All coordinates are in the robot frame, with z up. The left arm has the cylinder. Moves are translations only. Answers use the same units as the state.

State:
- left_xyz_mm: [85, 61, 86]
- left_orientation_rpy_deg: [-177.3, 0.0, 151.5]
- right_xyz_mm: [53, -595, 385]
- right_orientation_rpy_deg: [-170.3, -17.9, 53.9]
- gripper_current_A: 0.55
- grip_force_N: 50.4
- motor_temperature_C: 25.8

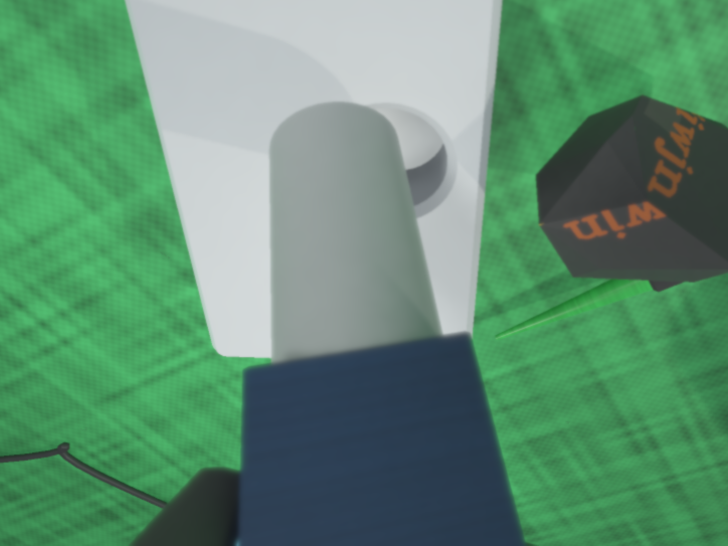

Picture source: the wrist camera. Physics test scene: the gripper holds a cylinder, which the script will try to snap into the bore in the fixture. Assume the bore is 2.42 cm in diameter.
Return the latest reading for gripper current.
0.55 A
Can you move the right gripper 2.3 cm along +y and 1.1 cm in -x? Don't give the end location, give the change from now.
[-11, 23, 0]
